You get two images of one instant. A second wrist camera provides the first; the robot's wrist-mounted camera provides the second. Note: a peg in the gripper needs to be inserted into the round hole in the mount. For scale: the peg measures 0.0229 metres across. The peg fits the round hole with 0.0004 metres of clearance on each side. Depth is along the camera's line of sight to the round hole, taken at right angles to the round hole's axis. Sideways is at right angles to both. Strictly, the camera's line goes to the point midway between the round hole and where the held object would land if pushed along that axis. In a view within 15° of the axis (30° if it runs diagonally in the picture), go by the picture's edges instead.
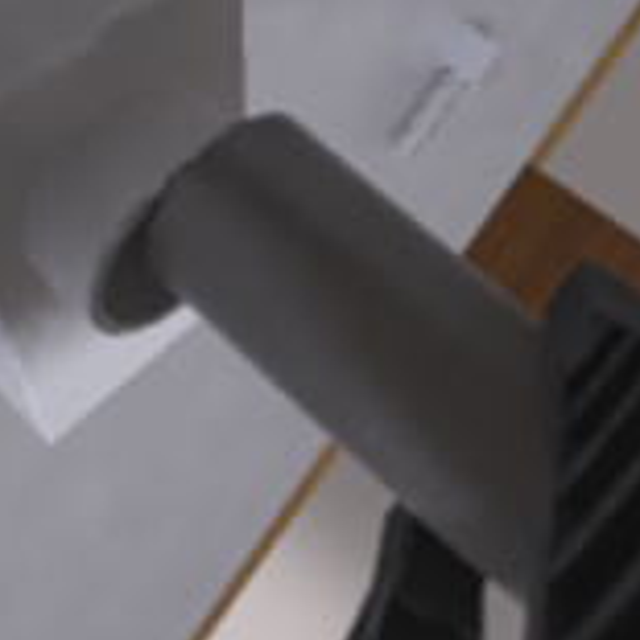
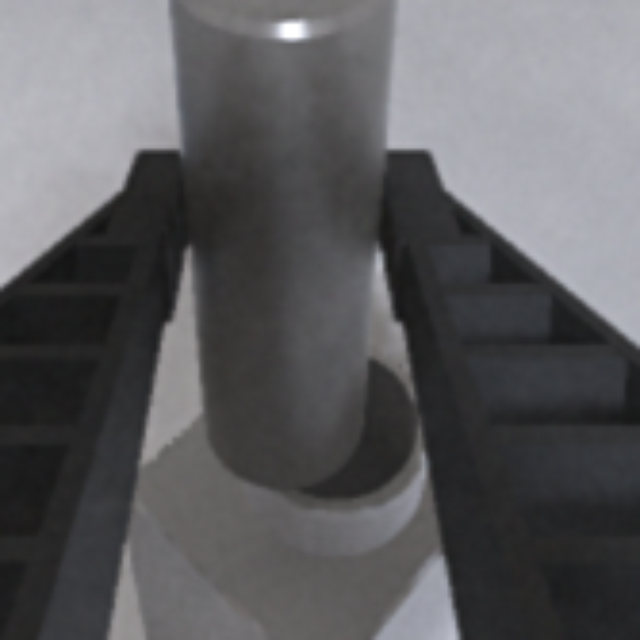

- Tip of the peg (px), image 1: [220, 191]
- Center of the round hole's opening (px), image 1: [183, 243]
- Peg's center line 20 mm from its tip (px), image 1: [350, 308]
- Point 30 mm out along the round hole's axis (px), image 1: [380, 422]
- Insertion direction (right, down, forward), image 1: [-0.75, -0.61, 0.25]
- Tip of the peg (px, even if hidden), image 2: [283, 416]
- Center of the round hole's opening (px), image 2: [334, 419]
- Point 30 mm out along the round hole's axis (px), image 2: [341, 285]
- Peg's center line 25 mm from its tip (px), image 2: [283, 307]
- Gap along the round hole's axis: 0 mm
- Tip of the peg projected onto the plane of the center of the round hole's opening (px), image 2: [283, 416]
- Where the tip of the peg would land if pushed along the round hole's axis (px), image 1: [219, 190]
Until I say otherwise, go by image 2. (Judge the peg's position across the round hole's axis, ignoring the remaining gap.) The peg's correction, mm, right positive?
7 mm
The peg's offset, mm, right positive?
-7 mm
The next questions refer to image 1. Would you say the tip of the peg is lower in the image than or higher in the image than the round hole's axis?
Higher
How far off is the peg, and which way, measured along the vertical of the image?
7 mm toward the top
